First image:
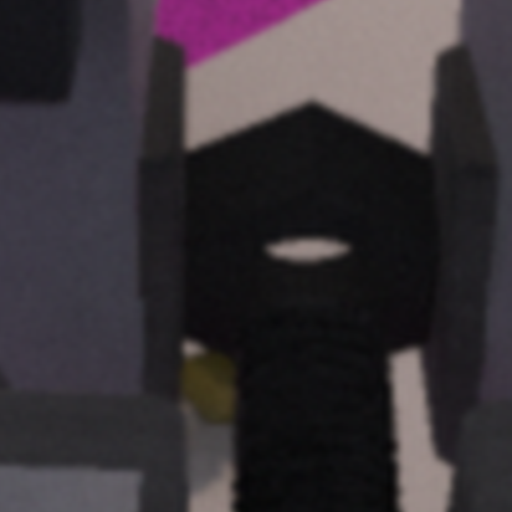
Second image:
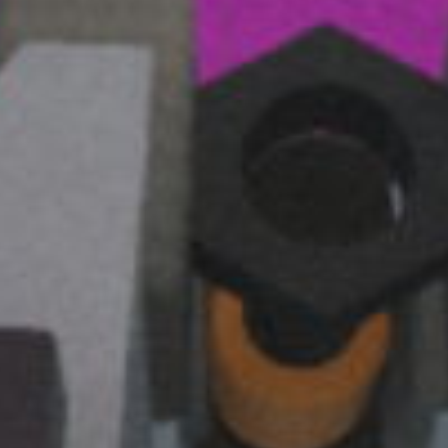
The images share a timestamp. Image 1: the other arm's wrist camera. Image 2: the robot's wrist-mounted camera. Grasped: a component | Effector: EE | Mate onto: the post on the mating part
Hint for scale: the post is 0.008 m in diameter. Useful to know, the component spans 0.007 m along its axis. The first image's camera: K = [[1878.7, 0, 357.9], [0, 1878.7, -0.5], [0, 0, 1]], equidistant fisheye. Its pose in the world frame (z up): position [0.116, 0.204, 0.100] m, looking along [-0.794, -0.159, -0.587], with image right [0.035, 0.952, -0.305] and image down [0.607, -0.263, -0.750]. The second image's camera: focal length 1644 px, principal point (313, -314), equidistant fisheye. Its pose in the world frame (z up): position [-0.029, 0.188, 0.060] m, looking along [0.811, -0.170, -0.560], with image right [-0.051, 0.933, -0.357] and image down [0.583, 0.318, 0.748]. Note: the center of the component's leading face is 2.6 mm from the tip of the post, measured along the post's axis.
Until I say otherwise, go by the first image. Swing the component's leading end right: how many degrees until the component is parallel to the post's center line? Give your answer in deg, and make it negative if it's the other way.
0
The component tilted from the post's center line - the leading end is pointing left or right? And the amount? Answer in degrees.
0°
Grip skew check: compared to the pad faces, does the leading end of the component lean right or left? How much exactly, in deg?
0°
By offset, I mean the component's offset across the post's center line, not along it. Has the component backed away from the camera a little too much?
No
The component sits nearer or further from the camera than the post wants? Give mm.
Nearer, 0.8 mm.
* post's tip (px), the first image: (312, 346)
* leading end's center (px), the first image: (308, 298)
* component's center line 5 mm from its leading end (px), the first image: (307, 228)
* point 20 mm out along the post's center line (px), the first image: (305, 86)
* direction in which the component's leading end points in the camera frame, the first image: [0.04, 0.61, -0.79]
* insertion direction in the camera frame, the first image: [0.04, 0.61, -0.79]
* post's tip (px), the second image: (320, 206)
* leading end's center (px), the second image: (320, 206)
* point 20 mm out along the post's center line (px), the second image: (345, 63)
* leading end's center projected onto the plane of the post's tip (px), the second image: (317, 220)
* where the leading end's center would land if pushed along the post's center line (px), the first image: (309, 336)
